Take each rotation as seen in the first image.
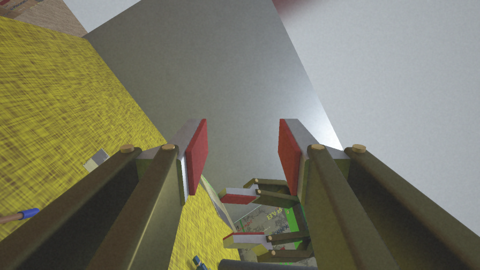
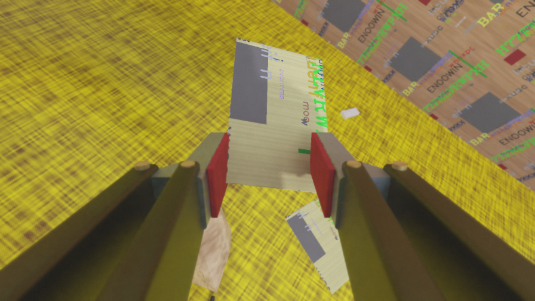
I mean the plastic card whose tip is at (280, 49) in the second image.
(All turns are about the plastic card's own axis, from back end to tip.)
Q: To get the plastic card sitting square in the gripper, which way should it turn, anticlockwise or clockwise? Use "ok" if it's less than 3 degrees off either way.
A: clockwise
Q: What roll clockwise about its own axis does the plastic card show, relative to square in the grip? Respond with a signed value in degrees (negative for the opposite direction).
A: -18.2
